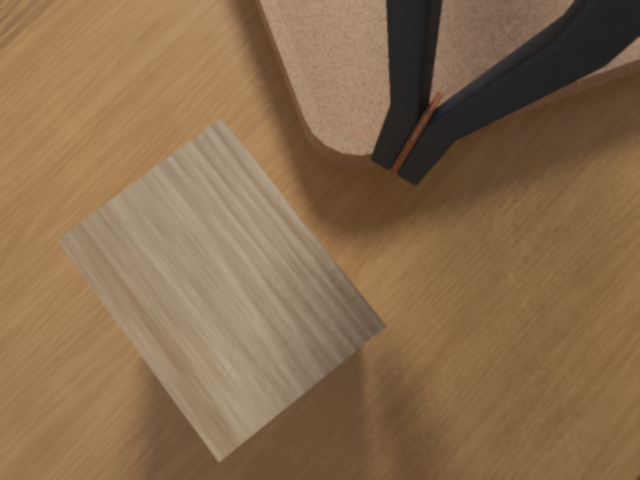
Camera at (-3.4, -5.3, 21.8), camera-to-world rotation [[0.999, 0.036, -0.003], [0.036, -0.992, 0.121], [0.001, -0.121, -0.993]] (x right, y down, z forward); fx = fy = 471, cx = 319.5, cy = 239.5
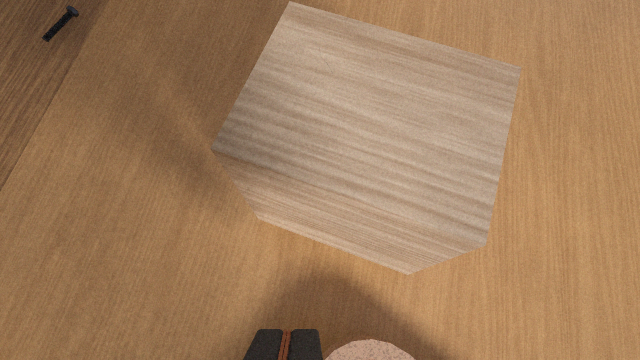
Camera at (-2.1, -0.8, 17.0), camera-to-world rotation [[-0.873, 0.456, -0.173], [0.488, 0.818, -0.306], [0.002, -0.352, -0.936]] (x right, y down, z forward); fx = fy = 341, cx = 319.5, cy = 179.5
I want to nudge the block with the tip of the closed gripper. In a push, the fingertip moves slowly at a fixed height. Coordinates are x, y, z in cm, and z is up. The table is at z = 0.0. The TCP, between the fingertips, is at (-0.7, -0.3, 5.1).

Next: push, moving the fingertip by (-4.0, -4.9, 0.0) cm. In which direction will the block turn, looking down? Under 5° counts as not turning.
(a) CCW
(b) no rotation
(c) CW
c

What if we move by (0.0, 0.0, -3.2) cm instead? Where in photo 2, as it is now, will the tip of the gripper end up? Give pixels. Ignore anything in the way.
(294, 338)

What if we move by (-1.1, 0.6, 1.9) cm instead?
(329, 355)

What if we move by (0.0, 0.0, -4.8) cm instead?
(297, 335)
